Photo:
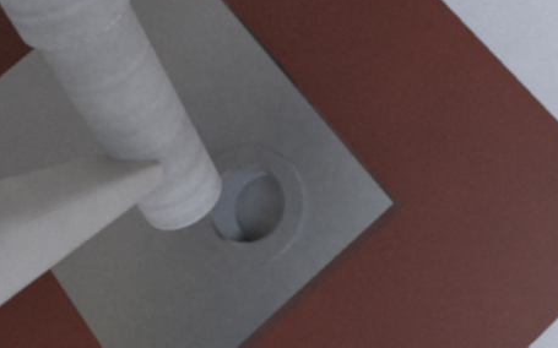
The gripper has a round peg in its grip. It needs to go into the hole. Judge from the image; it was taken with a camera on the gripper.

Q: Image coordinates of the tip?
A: (182, 195)
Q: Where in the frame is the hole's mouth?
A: (245, 204)
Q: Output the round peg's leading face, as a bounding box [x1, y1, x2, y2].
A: [143, 164, 221, 229]
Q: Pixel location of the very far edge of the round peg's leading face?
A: (147, 194)
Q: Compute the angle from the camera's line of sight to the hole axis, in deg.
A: 17
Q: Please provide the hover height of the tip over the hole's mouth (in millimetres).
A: 33.0
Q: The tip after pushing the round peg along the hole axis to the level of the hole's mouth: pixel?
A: (240, 205)
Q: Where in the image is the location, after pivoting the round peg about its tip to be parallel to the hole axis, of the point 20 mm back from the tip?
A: (134, 187)
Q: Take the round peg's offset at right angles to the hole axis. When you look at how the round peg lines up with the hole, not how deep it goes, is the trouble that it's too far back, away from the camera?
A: Yes
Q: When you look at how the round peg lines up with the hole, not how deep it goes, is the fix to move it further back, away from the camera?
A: No
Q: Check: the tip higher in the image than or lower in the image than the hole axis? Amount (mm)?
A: 0.4 mm lower
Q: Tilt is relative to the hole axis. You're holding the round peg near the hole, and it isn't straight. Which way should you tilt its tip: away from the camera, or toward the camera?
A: away
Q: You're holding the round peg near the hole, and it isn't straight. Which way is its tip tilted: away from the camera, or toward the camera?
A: toward
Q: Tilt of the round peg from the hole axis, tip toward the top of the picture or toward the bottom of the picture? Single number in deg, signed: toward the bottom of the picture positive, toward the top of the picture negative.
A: 32
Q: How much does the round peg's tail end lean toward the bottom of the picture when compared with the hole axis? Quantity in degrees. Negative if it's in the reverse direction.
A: -32
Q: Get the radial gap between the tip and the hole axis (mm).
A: 1.2
